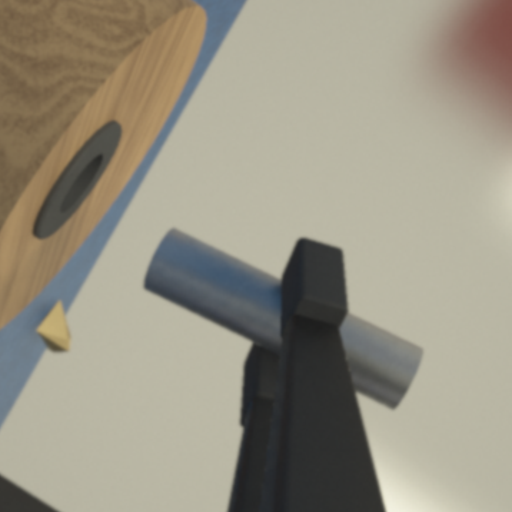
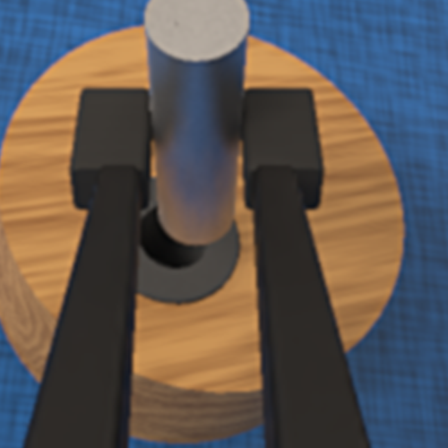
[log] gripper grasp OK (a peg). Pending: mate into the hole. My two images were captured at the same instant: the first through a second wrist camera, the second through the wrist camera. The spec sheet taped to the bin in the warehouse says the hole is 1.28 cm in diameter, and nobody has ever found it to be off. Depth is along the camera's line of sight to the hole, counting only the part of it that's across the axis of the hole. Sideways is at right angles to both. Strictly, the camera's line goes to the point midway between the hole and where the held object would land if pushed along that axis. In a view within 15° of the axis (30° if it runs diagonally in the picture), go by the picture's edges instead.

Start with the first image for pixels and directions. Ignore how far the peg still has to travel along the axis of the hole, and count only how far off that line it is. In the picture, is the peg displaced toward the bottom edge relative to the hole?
Yes

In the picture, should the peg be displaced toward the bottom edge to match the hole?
No

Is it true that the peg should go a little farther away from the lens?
Yes

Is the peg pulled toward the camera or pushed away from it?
pulled

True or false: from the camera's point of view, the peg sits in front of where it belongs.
True

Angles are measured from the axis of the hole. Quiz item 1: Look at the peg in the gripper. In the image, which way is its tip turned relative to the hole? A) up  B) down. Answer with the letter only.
B

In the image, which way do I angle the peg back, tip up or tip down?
Tip up

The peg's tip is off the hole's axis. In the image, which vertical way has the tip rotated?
Down

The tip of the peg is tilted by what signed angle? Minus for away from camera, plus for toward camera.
-9°

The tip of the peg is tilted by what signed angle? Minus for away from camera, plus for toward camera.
-9°
